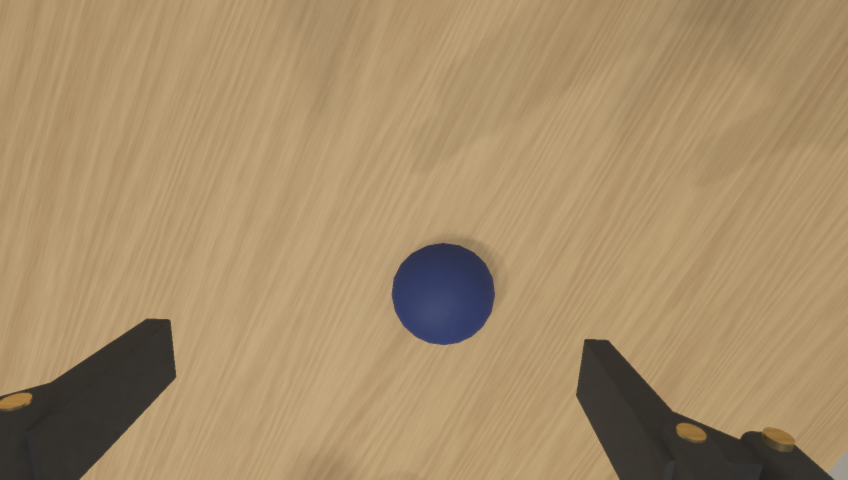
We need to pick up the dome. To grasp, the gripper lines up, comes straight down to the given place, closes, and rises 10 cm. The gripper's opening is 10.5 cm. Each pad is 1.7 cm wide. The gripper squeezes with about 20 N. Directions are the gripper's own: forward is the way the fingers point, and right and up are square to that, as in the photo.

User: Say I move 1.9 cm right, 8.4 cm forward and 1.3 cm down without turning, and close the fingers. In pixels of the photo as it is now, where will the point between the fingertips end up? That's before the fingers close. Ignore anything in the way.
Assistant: [440, 290]

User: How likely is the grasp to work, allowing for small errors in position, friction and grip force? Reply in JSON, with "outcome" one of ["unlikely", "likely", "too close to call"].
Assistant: {"outcome": "likely"}

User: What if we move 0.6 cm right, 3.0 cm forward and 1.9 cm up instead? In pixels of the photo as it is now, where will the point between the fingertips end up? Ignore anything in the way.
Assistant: [409, 255]

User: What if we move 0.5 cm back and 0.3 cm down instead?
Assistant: [374, 379]
